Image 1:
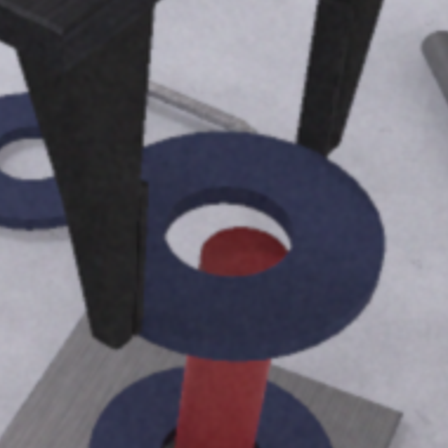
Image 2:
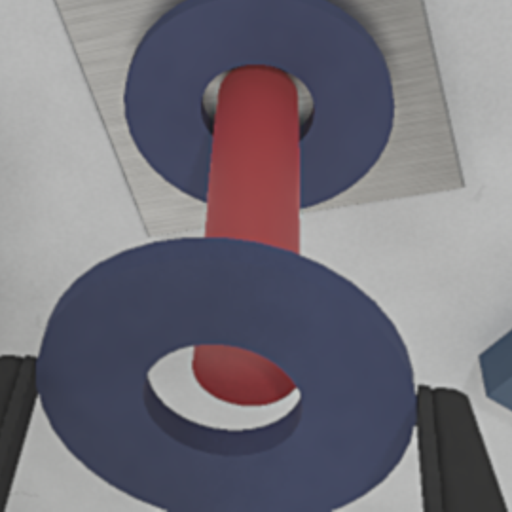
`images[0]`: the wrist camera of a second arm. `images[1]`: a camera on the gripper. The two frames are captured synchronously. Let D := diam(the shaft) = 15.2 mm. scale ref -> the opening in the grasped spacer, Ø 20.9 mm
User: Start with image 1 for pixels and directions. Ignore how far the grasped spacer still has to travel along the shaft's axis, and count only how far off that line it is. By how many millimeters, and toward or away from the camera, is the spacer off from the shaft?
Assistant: 1.4 mm toward the camera.
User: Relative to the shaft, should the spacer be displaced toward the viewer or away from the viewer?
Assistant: Away from the viewer
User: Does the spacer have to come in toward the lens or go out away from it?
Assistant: out
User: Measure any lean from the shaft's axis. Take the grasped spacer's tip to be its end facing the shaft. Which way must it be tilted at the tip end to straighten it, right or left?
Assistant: left
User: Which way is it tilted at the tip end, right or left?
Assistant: right
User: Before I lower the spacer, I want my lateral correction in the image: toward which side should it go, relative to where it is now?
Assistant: The right.
